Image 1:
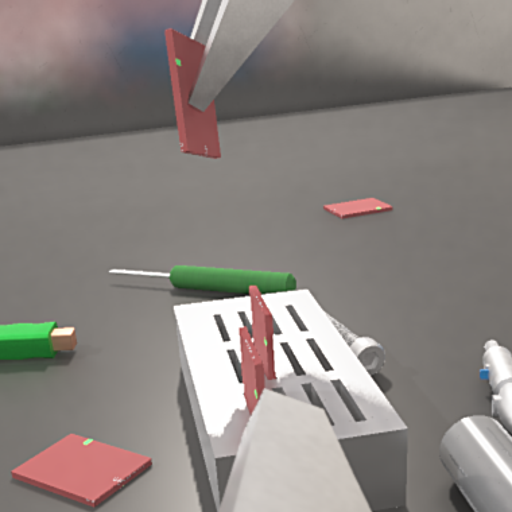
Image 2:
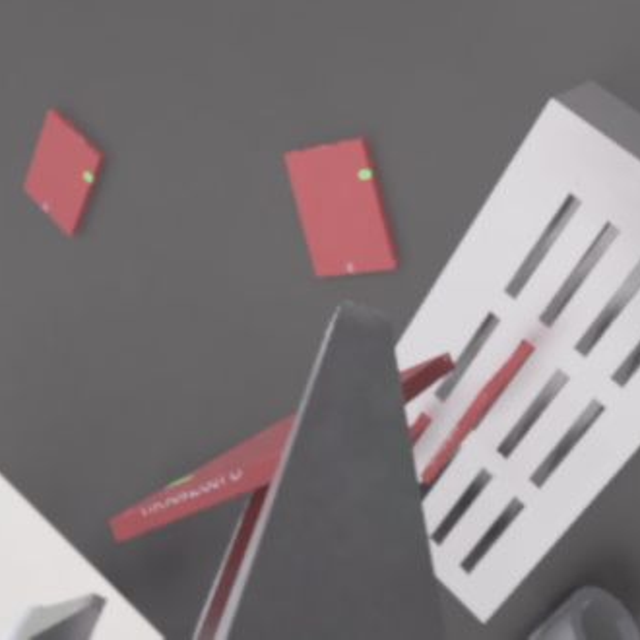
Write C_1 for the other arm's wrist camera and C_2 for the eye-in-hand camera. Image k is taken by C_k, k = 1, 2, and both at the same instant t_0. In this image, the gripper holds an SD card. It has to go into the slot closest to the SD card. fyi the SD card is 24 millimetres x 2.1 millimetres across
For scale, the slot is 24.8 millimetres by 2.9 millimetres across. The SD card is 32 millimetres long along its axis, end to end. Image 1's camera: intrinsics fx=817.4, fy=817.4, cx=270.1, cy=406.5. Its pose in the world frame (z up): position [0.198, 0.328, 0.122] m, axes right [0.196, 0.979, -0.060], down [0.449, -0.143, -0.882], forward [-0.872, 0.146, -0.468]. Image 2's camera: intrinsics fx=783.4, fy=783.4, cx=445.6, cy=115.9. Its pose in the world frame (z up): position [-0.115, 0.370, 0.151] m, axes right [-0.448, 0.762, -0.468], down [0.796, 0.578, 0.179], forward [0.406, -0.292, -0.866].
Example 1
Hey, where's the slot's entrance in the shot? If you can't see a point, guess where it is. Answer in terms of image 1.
[221, 327]
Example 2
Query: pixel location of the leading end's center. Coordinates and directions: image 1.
[202, 155]
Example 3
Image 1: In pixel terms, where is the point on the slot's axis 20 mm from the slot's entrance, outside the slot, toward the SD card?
[216, 267]
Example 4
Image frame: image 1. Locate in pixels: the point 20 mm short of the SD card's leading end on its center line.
[192, 82]
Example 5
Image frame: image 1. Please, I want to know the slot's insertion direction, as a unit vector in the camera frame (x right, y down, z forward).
[0.06, 0.88, 0.47]
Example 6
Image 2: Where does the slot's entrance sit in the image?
[541, 248]
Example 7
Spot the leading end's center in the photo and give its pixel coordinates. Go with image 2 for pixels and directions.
[369, 393]
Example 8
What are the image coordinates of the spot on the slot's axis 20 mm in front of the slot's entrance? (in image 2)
[496, 288]
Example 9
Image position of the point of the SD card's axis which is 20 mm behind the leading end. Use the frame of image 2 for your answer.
[288, 445]
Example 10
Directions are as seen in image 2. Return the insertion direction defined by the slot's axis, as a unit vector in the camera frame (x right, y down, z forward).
[0.47, -0.18, 0.87]
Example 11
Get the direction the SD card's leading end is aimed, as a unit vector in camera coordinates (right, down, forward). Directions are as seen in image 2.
[0.31, 0.08, 0.95]
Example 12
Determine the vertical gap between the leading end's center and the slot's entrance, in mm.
54 mm
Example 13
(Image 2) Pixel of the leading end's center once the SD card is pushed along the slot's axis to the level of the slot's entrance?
[532, 250]
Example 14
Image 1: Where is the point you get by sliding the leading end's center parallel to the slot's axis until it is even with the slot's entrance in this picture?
[218, 329]
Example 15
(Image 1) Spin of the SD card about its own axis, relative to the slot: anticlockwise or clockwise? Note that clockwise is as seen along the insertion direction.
Clockwise
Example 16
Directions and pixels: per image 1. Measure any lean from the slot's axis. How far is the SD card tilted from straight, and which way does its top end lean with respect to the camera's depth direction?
18 degrees, top end away from the camera
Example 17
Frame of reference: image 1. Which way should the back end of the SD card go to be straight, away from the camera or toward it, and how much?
Toward the camera, 18 degrees.
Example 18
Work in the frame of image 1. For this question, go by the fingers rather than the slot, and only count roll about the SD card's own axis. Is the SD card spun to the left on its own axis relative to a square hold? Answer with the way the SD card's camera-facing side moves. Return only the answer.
Yes
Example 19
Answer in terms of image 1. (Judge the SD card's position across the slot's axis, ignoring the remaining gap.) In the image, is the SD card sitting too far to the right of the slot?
No
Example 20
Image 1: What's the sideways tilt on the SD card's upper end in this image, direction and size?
Left, 2°
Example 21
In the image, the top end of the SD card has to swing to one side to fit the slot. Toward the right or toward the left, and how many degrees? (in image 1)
Toward the right, 2°
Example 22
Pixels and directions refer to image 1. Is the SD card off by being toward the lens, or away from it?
Toward the lens, 2 mm.
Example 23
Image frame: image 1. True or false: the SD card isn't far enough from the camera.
True
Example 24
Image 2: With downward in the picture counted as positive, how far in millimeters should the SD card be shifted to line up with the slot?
-1 mm
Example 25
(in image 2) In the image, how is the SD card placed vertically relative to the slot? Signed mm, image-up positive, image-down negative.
-1 mm
